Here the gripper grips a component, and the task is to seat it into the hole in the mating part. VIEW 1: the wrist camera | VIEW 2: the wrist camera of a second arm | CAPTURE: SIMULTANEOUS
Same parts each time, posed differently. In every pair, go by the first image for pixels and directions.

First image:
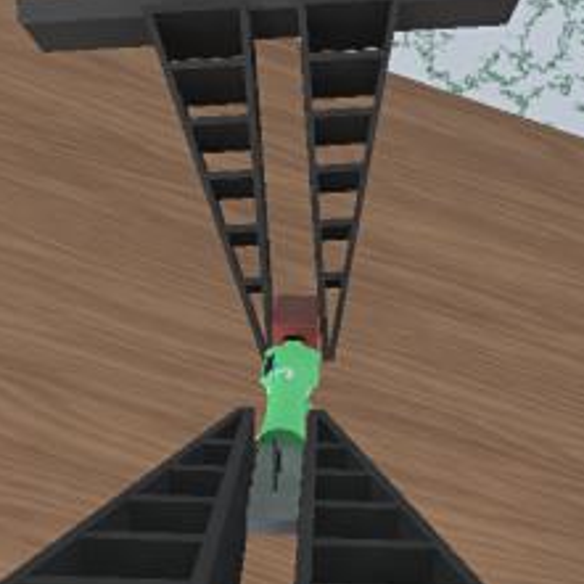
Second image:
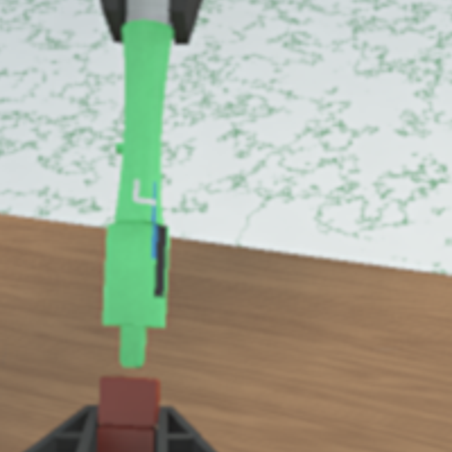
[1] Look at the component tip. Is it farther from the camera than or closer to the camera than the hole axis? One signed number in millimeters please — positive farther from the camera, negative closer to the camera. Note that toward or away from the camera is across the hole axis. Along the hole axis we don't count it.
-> 0.0

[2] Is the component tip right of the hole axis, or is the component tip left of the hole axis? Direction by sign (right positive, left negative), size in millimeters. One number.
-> 0.0
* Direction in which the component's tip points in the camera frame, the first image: [-0.02, -0.43, 0.90]

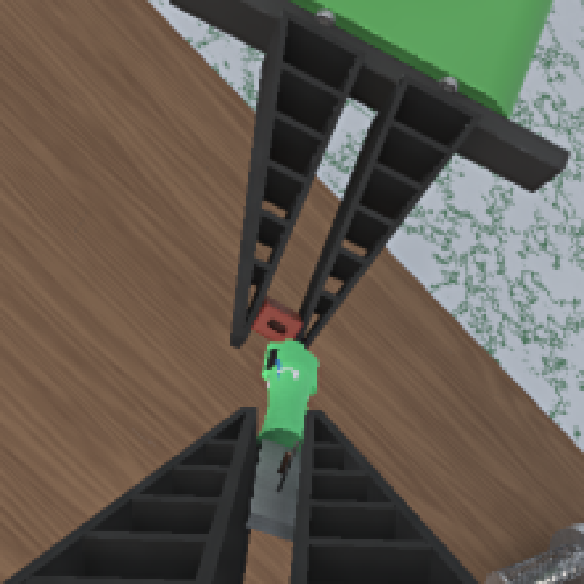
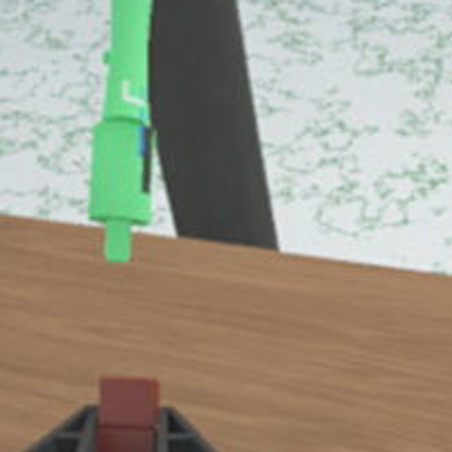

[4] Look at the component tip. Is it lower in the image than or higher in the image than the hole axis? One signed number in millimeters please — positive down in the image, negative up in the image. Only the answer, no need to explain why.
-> 1.3

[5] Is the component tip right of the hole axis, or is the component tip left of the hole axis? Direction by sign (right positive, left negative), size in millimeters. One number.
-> 3.1
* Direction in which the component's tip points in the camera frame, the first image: [-0.02, -0.43, 0.90]

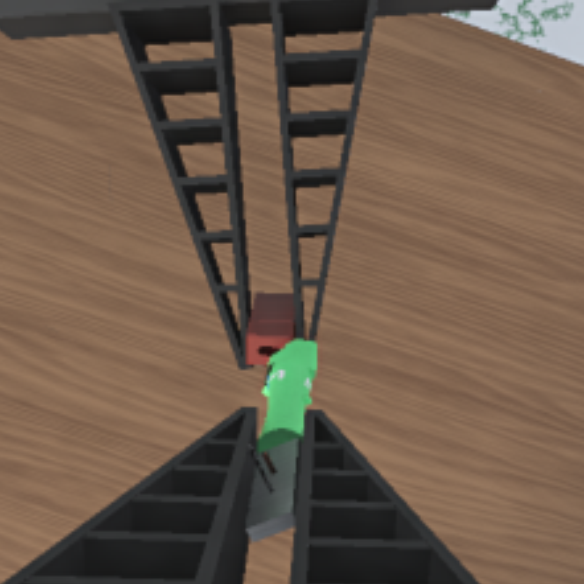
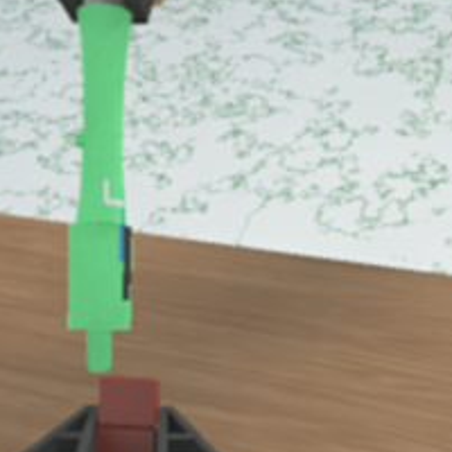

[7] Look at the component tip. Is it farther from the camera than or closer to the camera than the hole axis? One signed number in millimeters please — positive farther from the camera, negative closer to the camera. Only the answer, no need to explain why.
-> -3.0

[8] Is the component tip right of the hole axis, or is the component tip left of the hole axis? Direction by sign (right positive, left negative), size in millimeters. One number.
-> 5.0
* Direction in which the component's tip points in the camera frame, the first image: [-0.02, -0.43, 0.90]

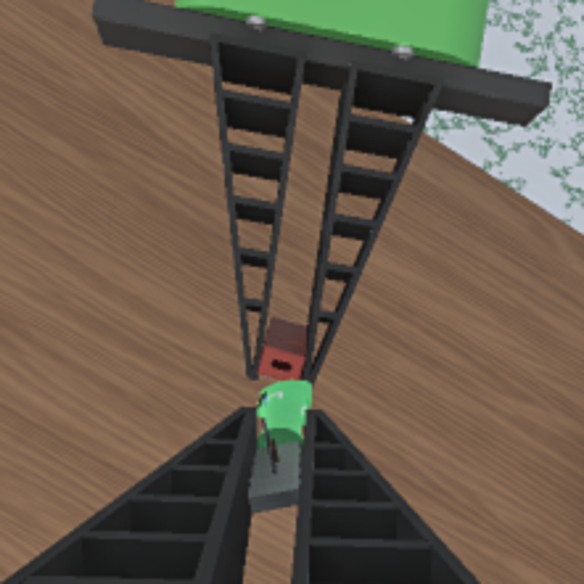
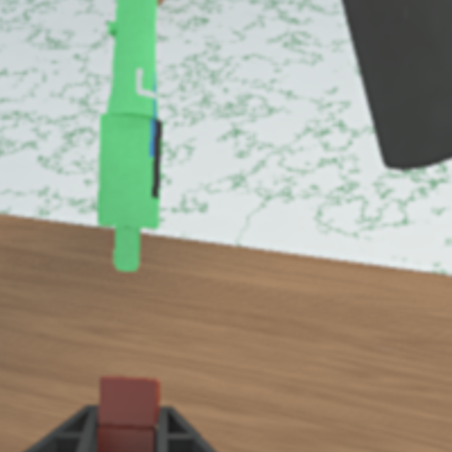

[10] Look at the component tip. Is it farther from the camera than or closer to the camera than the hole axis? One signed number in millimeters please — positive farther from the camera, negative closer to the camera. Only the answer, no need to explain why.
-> -2.4

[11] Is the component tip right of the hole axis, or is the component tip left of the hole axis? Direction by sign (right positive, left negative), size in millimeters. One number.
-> 1.6
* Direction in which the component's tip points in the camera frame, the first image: [-0.05, -0.28, 0.96]

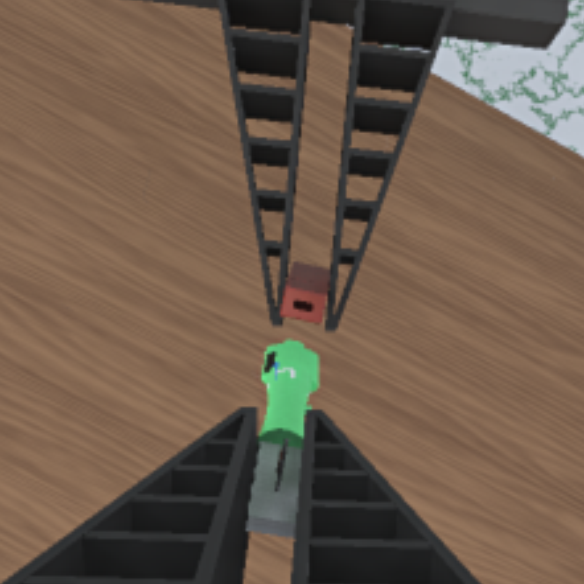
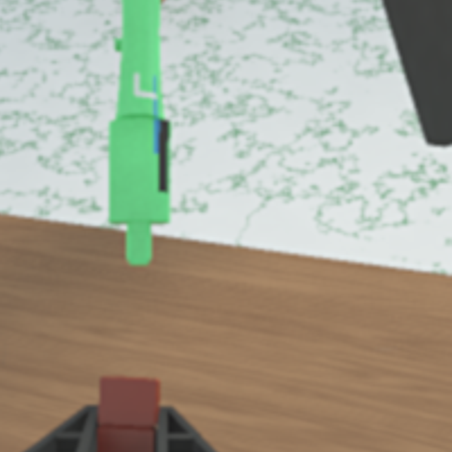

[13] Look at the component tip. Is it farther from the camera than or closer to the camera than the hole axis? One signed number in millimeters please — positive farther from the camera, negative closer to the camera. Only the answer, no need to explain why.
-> 2.5
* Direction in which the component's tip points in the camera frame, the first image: [-0.02, -0.43, 0.90]
